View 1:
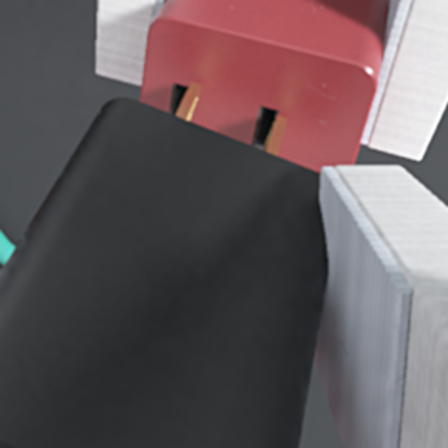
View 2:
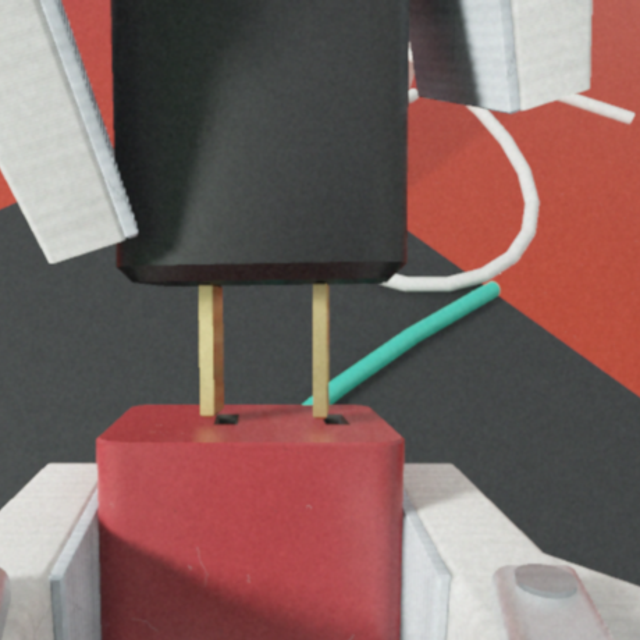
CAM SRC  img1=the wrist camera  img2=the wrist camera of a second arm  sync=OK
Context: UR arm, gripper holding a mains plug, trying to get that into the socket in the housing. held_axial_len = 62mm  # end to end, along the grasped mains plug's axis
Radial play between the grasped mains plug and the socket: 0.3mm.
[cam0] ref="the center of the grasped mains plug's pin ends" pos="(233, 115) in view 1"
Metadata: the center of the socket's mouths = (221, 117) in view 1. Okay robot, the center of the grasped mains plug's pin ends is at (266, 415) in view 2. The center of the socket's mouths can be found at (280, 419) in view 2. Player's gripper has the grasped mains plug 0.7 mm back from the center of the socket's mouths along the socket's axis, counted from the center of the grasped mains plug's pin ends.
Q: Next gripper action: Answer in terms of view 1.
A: Twist the mains plug 9 deg anticlockwise, as seen from its rear end. Move the mains plug 1.5 mm to the left and 1.7 mm further from the camera. Then guide it straight in.
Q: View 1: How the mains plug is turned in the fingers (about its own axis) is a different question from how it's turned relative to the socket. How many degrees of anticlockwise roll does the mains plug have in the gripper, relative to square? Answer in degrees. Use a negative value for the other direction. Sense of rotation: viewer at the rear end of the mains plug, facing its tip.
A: -14
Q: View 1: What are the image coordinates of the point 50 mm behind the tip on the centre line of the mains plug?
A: (115, 424)
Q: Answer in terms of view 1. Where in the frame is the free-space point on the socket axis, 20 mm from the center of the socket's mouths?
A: (183, 207)
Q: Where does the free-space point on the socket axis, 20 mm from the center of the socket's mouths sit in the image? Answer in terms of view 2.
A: (281, 248)
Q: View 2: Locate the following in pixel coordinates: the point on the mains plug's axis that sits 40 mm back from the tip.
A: (264, 59)
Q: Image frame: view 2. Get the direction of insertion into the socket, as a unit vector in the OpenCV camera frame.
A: [0.00, 0.99, 0.11]
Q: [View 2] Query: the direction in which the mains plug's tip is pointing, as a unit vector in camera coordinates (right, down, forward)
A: [0.01, 1.00, 0.09]
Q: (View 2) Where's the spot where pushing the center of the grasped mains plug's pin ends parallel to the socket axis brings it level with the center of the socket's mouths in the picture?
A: (266, 421)
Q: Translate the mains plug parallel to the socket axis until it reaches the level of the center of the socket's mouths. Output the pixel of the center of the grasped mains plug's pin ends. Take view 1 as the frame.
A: (234, 112)
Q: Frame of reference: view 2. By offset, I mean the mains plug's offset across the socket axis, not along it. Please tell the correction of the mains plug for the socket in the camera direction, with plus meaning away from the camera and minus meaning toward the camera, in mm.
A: +1.5 mm
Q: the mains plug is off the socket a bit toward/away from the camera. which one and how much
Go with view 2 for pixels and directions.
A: toward, 1.5 mm
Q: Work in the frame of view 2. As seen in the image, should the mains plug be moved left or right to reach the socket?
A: Right
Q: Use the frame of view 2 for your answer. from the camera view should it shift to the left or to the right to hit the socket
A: to the right
